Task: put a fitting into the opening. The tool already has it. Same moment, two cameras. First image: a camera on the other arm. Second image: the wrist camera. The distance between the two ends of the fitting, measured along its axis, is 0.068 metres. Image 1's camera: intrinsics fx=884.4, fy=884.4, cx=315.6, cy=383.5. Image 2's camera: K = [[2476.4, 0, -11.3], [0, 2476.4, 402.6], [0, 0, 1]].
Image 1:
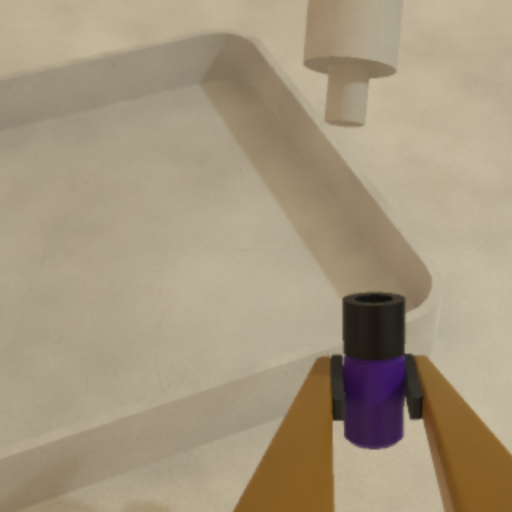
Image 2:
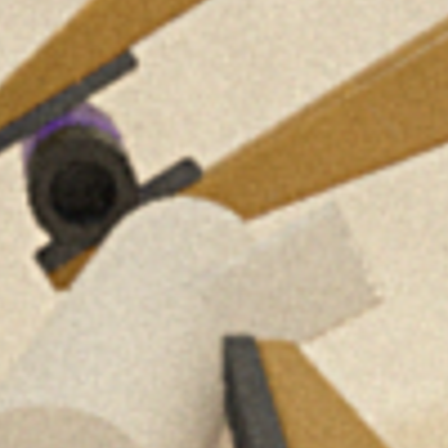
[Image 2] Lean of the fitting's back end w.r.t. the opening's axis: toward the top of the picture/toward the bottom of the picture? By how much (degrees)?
0.1° up
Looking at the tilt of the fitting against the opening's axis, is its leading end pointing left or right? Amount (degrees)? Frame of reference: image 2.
11.5° right
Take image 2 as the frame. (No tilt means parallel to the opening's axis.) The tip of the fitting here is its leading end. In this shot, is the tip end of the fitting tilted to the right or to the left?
It's tilted to the right.
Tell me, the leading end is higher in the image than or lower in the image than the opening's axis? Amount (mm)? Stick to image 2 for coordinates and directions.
0.8 mm lower
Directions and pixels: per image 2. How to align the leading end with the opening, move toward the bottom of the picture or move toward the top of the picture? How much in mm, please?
0.8 mm up
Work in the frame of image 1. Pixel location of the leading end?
(344, 123)
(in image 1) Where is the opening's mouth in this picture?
(374, 298)
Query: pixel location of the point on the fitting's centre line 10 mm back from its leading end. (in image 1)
(351, 50)
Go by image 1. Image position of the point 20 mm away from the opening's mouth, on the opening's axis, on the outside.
(374, 168)
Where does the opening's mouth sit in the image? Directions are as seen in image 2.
(83, 193)
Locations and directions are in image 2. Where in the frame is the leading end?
(194, 264)
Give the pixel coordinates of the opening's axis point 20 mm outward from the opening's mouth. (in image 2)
(95, 237)
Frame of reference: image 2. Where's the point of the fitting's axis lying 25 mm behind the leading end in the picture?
(154, 338)
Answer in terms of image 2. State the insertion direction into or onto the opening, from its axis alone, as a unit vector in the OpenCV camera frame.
[-0.01, -0.26, 0.97]
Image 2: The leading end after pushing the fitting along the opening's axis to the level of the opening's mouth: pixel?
(167, 202)
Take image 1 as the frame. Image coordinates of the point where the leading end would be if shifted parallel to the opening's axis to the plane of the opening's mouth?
(346, 307)
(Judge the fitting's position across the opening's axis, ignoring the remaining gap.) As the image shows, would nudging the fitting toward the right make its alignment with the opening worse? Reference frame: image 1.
No
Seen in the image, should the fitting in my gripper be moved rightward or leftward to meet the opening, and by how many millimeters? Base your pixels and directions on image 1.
Rightward, 4.3 mm
